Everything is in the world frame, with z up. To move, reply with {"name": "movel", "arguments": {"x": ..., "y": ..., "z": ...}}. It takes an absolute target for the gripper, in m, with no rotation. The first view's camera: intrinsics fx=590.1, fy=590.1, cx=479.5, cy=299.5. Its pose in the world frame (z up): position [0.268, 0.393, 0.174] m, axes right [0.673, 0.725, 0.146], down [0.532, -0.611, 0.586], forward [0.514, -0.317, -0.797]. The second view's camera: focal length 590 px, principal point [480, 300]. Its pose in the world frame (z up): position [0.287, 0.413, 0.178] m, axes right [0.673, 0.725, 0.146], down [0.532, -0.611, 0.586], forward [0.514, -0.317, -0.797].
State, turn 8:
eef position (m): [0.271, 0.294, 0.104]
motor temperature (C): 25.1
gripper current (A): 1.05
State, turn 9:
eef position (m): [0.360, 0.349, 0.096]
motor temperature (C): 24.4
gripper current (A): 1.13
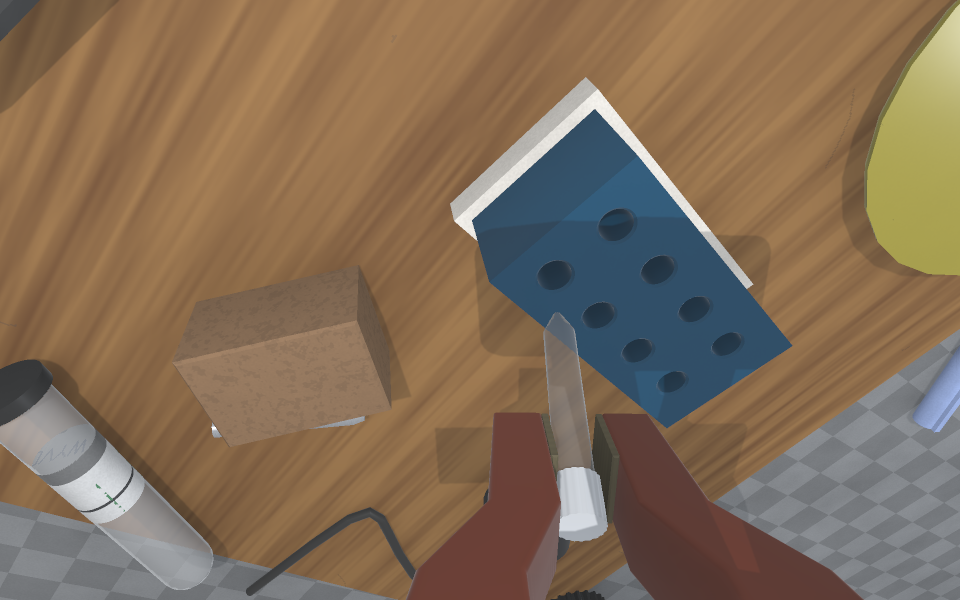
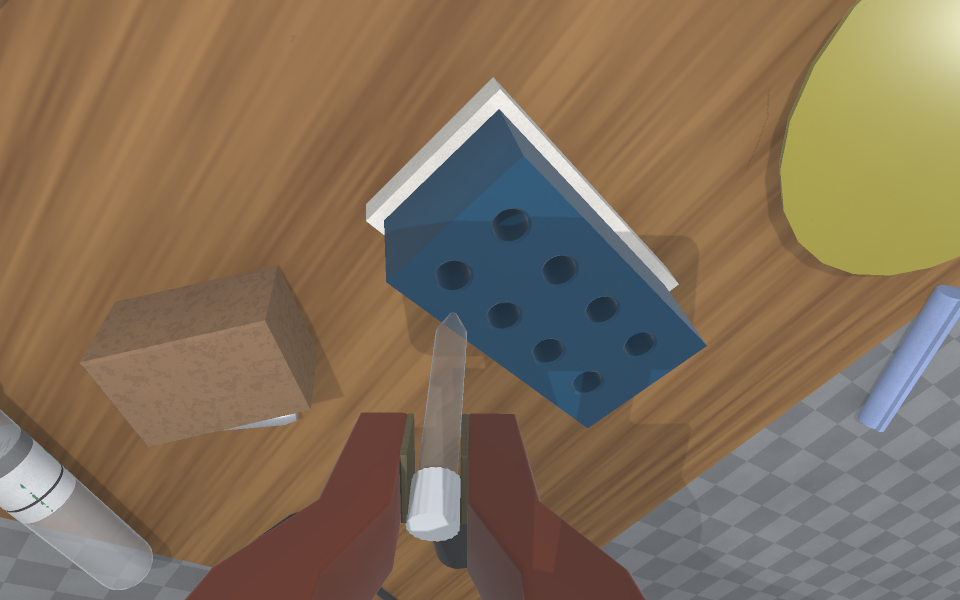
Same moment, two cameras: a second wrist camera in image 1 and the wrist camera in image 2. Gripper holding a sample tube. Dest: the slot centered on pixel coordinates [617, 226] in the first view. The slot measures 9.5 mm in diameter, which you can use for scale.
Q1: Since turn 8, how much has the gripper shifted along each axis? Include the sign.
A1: [0.089, 0.055, -0.008]

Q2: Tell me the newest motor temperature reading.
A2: 24.4 C
